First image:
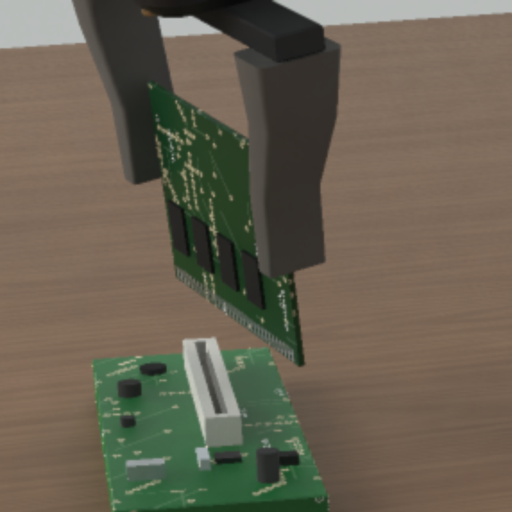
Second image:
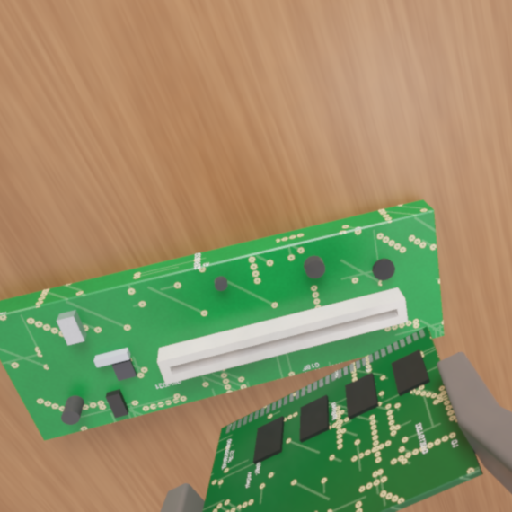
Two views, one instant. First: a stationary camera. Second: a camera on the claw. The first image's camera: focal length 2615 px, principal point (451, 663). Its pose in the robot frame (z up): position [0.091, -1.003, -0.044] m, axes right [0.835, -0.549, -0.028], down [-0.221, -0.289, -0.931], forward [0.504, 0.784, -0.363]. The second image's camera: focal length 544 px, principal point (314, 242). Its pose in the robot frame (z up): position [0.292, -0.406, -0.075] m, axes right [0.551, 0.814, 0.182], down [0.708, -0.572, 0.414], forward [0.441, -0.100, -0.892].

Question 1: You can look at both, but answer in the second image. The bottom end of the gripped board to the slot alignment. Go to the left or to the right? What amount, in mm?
6.9 mm left
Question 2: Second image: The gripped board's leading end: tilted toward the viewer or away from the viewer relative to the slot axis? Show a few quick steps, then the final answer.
Leading end at (321, 380)
30 mm back along its center line: (322, 457)
If it were straight, that would be at (345, 460)
The difference has a component of 7.8 px toward the viewer
At about 3.0 px/mm, that's 7.8 / 3.0 = 2.6 mm
Its back end leans asin(2.6 / 30) = 5° that way, so its leading end points away from the viewer
=> Away
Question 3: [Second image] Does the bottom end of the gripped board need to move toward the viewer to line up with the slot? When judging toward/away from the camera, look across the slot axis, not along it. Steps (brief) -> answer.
The second image: leading end at (321, 380), slot at (286, 341)
The first image: leading end at (238, 320), slot at (210, 375)
Let g be the gap along the axis, d the offset away from the second image's camera, and s the offset to the right in the second image
s ≈ 6.9 mm
In the second image it looks 13.4 mm out along the axis: 0.58 g + 0.81 d - 0.03 s = 13.4
In the first image it looks 13.2 mm out along the axis: 0.97 g + 0.02 d + 0.25 s = 13.2
Solving: g = 11.7 mm, d = 8.5 mm
=> Yes
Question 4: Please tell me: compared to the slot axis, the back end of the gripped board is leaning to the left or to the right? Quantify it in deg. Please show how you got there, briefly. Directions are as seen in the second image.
Leading end at (321, 380)
30 mm back along its center line: (322, 457)
If it were straight, that would be at (345, 460)
The difference has a component of 21.0 px to the left
At about 4.18 px/mm, that's 21.0 / 4.18 = 5.0 mm
Its back end leans asin(5.0 / 30) = 10° that way, so its leading end points to the right
=> 10° left
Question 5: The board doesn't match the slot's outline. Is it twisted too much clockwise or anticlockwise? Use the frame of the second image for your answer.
anticlockwise
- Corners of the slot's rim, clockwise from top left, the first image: (194, 341), (205, 341), (228, 413), (215, 414)
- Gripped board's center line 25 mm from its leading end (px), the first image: (225, 225)
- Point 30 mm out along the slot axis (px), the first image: (202, 255)
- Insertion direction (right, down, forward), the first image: [0.03, 0.93, 0.36]
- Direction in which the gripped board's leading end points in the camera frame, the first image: [0.08, 0.85, 0.52]
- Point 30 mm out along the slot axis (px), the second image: (302, 409)
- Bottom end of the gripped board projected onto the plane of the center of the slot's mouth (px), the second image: (314, 356)
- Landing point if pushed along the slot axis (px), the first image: (240, 366)
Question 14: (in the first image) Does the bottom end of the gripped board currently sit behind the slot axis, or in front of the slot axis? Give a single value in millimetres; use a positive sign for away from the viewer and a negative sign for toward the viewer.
7.6
